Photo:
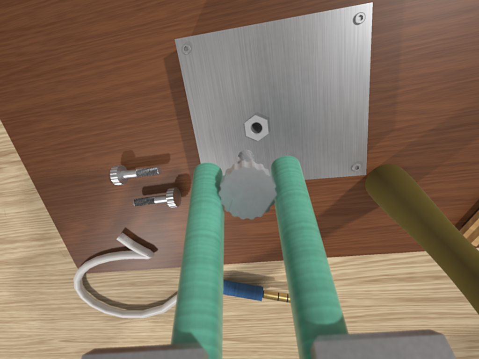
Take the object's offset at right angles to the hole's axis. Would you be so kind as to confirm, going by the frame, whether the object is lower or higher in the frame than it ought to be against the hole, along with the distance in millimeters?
Higher, 1.1 mm

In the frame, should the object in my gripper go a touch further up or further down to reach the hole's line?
down

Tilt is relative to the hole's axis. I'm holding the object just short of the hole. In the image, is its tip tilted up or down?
Down

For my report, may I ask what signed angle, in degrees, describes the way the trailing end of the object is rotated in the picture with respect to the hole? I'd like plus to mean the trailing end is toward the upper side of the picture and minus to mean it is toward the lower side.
+3°

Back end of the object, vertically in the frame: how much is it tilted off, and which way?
3°, up

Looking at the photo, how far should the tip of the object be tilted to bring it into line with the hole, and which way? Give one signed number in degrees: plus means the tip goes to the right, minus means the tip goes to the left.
7°
